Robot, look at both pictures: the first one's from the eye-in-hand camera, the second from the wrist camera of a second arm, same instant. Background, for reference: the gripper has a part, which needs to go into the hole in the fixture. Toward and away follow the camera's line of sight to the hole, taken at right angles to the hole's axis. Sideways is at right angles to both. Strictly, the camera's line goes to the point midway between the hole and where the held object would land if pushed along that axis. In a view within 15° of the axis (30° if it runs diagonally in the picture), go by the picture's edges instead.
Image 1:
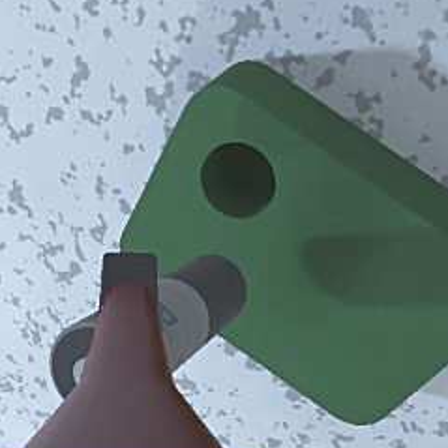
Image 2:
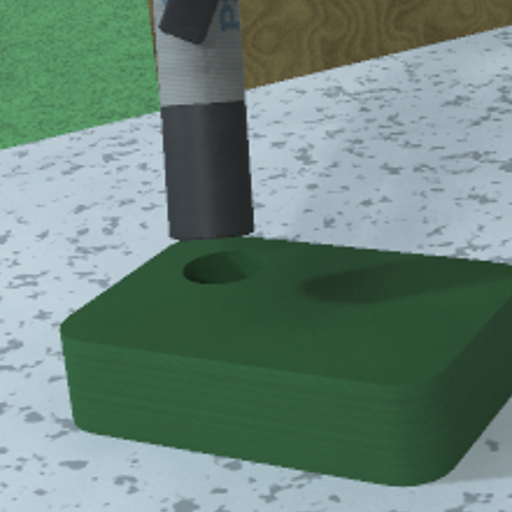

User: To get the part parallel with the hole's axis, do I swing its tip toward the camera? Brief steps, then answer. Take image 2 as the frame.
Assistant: If it were straight, the part would be seen about 69° from end-on
It's seen about 86° from end-on
Its back end leans 86 - 69 = 17° away from the camera, so its tip points toward the camera
Final answer: No
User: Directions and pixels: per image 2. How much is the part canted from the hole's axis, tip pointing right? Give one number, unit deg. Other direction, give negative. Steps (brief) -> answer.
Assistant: Tip at (212, 236)
30 mm back along its center line: (199, 57)
If it were straight, that would be at (191, 63)
The difference has a component of 9.6 px right
At about 6.09 px/mm, that's 9.6 / 6.09 = 1.6 mm
Its back end leans asin(1.6 / 30) = 3° that way, so its tip points left
Final answer: -3
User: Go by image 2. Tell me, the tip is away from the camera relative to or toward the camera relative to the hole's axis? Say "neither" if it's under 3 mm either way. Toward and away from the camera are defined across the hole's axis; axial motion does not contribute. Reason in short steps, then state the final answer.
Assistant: Image 2: tip at (212, 236), hole at (224, 267)
Image 1: tip at (211, 290), hole at (237, 181)
Let g be the gap along the axis, d the offset away from image 2's camera, and s the offset to the right in image 2
s ≈ -1.4 mm
In image 2 it looks 5.3 mm out along the axis: 0.93 g + 0.37 d = 5.3
In image 1 it looks 17.9 mm out along the axis: 0.49 g - 0.64 d - 0.59 s = 17.9
Solving: g = 12.5 mm, d = -17.1 mm
Final answer: Toward
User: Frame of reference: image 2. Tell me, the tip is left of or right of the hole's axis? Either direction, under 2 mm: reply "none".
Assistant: none
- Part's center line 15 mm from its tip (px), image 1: (184, 309)
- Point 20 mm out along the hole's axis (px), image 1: (197, 226)
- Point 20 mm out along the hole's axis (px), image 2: (211, 161)
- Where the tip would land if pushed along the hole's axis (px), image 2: (220, 305)
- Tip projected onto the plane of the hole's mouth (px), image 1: (234, 260)
